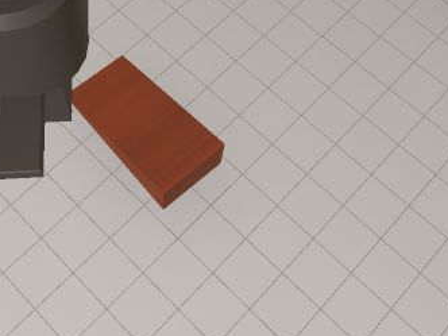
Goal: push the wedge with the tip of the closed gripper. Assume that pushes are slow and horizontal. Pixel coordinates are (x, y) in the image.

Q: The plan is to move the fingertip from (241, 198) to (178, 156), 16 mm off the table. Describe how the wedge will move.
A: It slides along with almost no turn.
